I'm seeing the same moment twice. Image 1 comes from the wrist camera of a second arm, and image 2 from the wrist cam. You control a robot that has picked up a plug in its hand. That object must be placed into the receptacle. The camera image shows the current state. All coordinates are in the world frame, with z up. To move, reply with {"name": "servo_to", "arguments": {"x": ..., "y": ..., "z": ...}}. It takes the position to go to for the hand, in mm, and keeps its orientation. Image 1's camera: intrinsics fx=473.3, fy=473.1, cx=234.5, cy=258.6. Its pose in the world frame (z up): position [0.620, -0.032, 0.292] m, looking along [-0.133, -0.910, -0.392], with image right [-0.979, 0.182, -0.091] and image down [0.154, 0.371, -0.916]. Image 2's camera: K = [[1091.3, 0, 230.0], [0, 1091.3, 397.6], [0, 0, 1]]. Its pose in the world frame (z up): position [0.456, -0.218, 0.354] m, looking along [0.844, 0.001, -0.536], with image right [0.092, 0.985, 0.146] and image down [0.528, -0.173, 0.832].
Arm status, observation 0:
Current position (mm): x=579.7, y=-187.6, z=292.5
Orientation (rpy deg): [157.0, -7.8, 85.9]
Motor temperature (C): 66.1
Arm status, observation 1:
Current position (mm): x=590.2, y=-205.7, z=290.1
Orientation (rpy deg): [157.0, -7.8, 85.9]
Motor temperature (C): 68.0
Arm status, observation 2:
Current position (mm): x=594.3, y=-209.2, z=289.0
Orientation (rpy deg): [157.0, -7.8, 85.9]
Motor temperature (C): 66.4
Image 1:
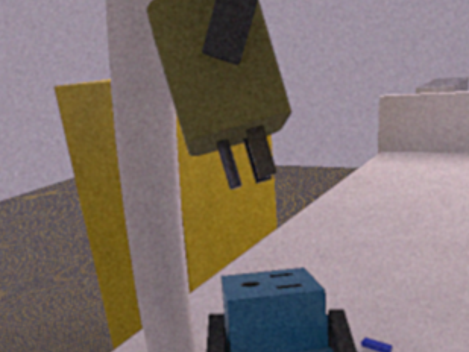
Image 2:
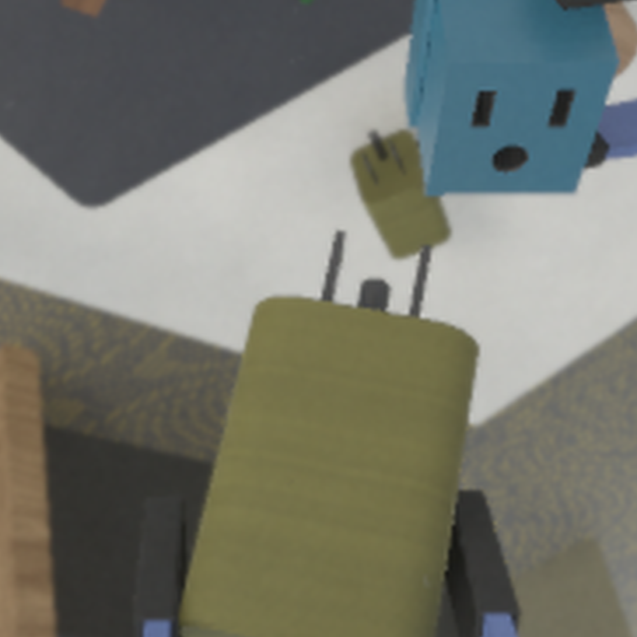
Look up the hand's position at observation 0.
x=579.7, y=-187.6, z=292.5

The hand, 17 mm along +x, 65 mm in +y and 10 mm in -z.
{"name": "servo_to", "arguments": {"x": 611.3, "y": -144.2, "z": 279.0}}

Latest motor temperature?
66.4 C

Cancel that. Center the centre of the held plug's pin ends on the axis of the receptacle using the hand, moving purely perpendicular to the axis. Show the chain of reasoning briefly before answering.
Now at x=594.3, y=-209.2, z=289.0
Move by x=1.8, y=24.3, z=3.9
x: 594.3 + 1.8 = 596.1
y: -209.2 + 24.3 = -184.9
z: 289.0 + 3.9 = 292.9
Answer: {"name": "servo_to", "arguments": {"x": 596.1, "y": -184.9, "z": 292.9}}
